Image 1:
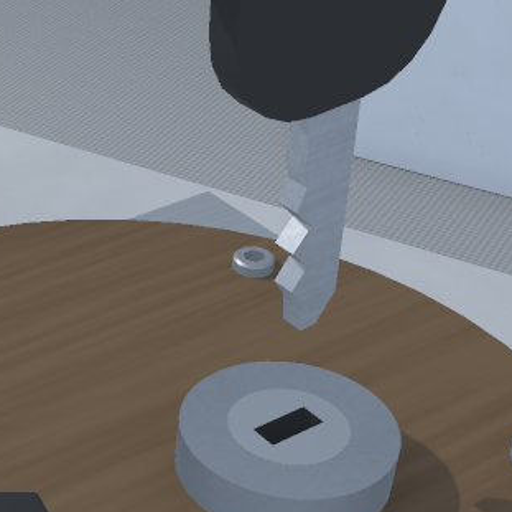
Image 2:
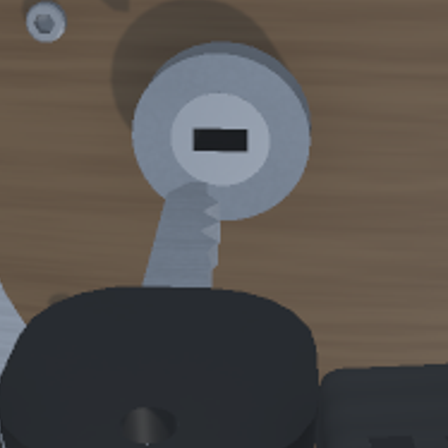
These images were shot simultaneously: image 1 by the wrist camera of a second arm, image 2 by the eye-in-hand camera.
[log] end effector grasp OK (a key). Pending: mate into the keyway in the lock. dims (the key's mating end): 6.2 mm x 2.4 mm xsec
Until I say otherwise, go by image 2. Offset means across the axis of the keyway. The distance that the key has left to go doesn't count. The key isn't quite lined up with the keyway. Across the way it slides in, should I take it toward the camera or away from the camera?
toward

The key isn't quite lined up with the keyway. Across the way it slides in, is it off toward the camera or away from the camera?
away

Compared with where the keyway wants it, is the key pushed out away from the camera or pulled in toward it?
Pushed out

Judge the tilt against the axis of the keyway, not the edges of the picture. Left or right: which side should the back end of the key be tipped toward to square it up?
Left
